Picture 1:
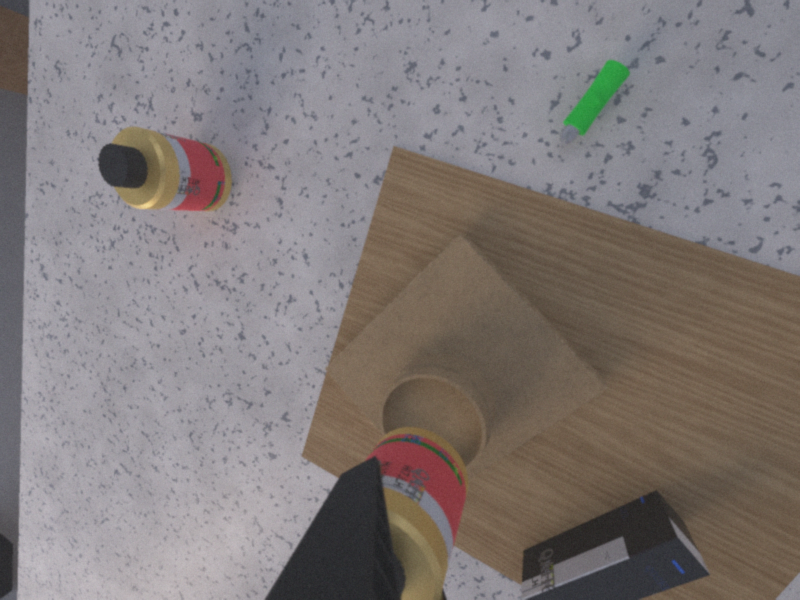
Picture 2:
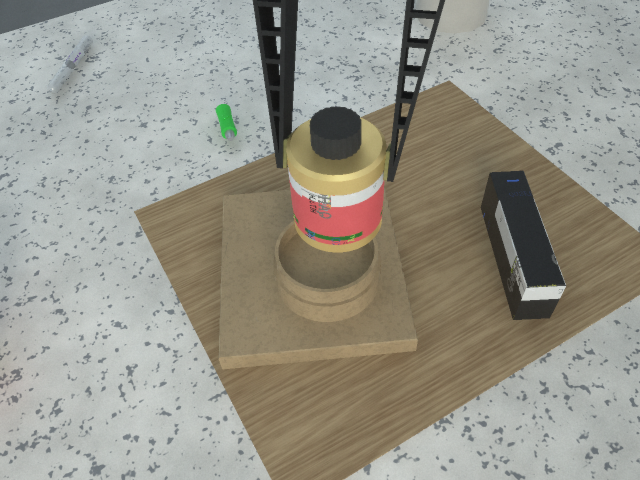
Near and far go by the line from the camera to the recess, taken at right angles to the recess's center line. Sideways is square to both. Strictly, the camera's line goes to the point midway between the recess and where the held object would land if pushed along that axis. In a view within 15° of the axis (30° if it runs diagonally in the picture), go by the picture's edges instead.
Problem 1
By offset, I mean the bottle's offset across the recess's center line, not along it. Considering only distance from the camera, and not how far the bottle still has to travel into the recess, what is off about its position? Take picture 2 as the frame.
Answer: It is too close to the camera
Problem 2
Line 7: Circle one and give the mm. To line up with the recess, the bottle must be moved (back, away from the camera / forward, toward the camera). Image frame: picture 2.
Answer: Back, away from the camera, 2.9 mm
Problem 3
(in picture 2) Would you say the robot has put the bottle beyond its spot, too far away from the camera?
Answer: No
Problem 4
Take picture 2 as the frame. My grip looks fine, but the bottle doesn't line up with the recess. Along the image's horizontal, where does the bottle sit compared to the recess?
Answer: To the right of it.
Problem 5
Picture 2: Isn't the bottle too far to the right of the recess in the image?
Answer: Yes
